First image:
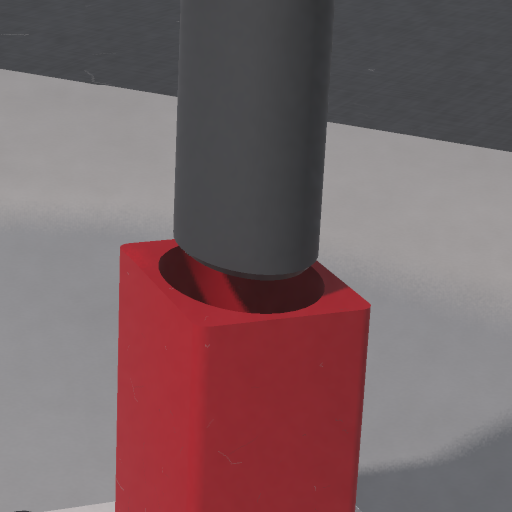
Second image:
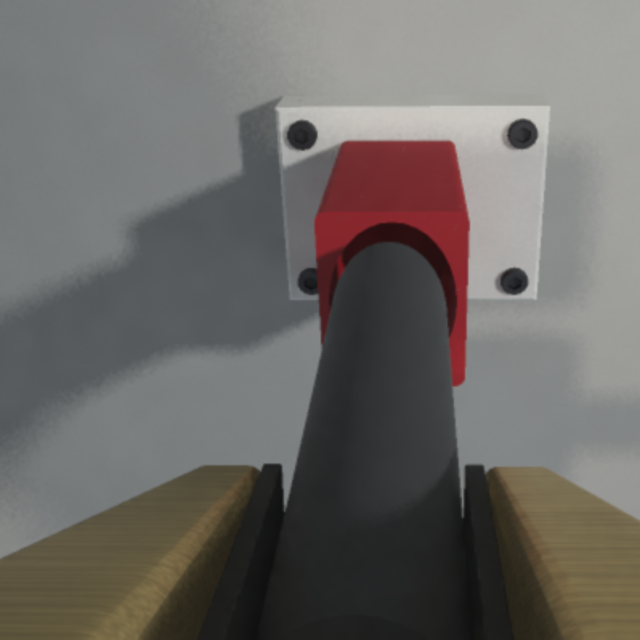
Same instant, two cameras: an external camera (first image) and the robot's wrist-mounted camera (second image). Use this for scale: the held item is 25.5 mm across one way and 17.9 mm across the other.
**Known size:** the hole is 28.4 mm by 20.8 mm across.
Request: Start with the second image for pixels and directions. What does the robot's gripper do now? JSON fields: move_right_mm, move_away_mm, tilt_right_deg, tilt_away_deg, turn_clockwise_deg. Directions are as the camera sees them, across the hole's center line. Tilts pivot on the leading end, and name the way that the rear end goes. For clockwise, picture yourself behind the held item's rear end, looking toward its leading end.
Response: {"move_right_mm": 0.4, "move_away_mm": 0.0, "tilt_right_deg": 0, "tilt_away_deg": 0, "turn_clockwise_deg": 0}
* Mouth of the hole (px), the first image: (240,274)
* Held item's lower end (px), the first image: (244,250)
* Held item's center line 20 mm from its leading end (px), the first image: (251,102)
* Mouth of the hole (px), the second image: (392,303)
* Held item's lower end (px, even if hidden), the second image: (389,313)
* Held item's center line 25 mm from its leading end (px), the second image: (383,405)
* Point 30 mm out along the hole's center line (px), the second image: (386,413)
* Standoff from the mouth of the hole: 3.4 mm
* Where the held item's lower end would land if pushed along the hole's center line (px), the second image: (390,303)
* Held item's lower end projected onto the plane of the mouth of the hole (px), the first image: (243,274)
